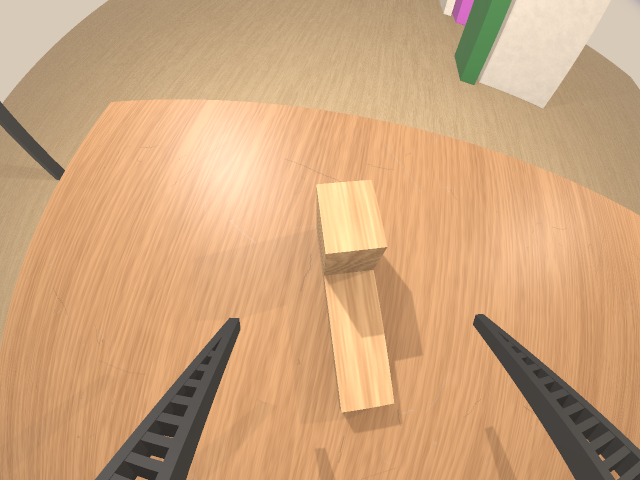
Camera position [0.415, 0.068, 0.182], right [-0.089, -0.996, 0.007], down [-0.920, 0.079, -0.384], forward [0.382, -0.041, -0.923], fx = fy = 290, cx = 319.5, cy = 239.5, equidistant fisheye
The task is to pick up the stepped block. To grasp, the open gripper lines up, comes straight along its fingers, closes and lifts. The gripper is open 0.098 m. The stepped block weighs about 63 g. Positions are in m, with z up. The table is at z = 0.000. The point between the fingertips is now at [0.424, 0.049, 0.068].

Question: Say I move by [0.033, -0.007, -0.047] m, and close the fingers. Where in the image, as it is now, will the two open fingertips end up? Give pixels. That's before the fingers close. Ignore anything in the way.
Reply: [272, 274] and [435, 274]

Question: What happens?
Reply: A finger catches its edge, and pushes it aside.

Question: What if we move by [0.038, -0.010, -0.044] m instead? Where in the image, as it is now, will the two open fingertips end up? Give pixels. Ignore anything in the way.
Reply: [275, 265] and [440, 265]

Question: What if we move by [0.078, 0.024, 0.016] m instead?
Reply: [187, 150] and [398, 148]

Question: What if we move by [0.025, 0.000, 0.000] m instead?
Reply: [239, 264] and [462, 265]

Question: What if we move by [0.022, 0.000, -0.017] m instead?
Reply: [248, 281] and [449, 281]
